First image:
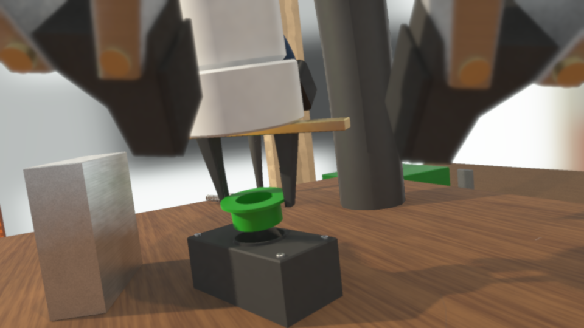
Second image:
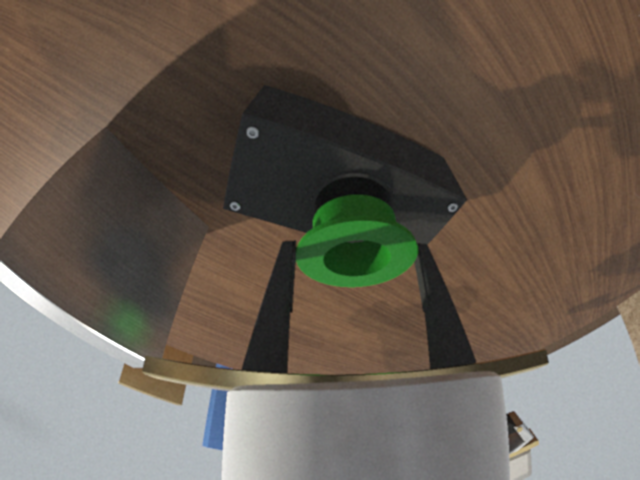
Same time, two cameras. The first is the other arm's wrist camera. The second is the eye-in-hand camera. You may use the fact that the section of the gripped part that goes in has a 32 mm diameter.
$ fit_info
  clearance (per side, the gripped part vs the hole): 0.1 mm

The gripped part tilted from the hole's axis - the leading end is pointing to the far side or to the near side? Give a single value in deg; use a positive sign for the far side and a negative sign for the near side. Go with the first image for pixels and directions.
7
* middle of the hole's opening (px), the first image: (259, 235)
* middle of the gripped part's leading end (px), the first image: (258, 221)
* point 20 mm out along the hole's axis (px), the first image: (256, 204)
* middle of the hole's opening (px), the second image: (353, 209)
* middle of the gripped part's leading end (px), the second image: (354, 224)
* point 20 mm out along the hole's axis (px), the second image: (356, 245)
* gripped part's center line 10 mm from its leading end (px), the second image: (356, 245)
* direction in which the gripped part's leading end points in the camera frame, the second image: [0.01, -0.81, 0.59]
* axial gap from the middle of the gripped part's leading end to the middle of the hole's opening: 9.0 mm
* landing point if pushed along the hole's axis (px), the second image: (353, 209)
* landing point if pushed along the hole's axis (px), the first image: (259, 235)
